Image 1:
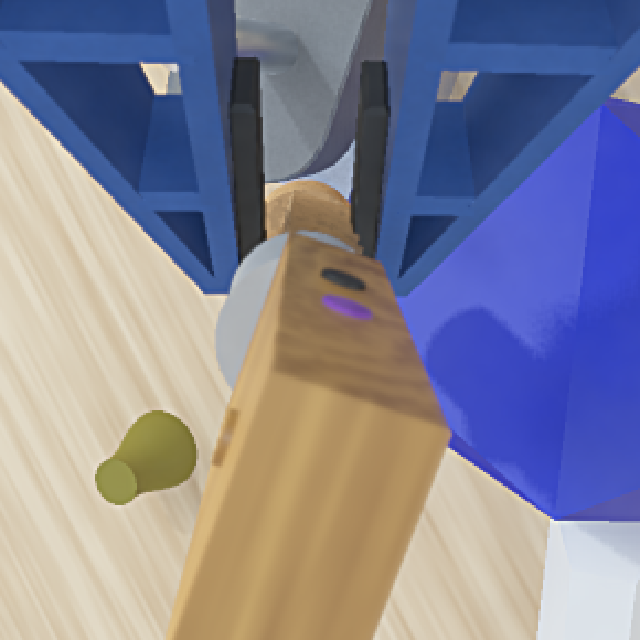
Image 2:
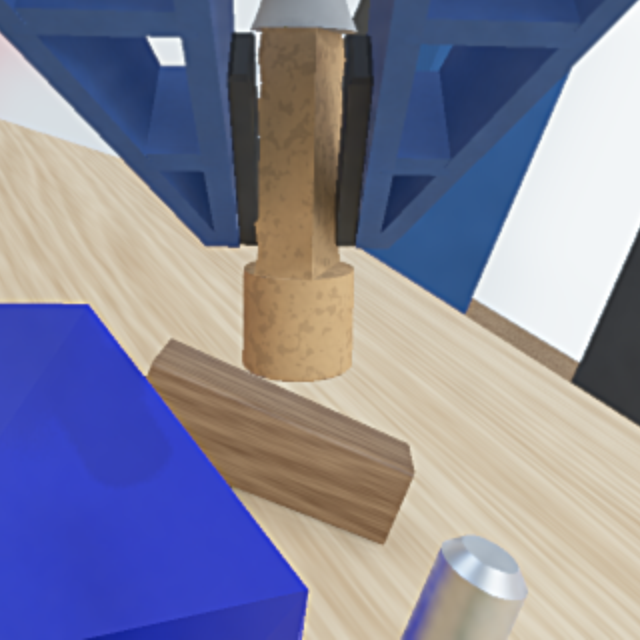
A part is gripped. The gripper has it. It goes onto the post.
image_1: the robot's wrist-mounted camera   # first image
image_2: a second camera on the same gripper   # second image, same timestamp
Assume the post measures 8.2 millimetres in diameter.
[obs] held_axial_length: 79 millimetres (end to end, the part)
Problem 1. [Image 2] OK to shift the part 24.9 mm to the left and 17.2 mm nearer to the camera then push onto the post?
No. That move goes the wrong way. Tilt the part's tail end 21° to the right and 7° further from the camera, pivoting on its leading end. Shift the part 24.9 mm to the right and 17.2 mm nearer to the camera. Then push it straight on.

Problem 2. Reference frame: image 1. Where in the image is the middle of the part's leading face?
[305, 230]

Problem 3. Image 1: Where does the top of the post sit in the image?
[173, 39]

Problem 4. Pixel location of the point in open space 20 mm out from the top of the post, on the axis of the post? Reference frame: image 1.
[77, 30]

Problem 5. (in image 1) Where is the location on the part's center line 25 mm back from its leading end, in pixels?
[304, 272]

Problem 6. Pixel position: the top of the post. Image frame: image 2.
[490, 553]

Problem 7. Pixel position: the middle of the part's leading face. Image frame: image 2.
[297, 364]

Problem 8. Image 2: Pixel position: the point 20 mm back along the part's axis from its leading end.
[300, 191]

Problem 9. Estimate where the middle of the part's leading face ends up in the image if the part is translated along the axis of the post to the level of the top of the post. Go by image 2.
[288, 385]

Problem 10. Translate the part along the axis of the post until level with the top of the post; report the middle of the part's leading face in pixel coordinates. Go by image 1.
[313, 227]

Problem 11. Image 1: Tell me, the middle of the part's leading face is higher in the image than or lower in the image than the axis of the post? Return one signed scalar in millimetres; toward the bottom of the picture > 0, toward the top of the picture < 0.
25.5

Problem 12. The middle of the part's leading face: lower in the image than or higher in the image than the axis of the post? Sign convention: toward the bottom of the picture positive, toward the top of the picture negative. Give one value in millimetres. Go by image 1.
25.5
